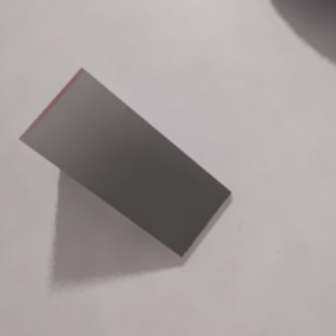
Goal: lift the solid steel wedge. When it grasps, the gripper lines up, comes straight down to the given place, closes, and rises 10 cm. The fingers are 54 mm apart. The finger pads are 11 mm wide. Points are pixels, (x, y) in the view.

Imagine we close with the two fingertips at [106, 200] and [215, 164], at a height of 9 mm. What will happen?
A finger hits the solid steel wedge on the way in.
